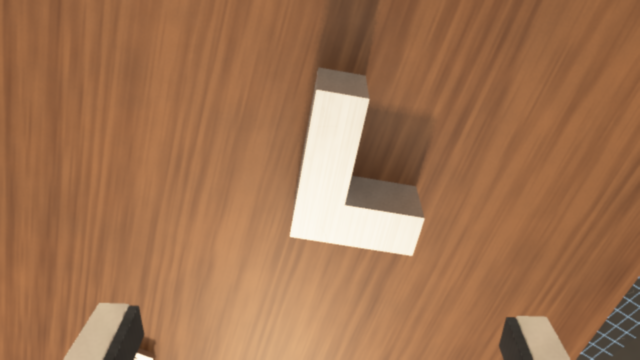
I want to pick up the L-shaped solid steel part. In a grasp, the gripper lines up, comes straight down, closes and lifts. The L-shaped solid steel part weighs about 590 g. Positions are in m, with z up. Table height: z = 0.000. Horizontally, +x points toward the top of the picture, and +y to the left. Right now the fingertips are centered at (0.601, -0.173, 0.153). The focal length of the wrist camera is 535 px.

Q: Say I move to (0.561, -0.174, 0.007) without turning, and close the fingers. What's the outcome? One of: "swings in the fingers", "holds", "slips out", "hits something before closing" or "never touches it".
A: holds
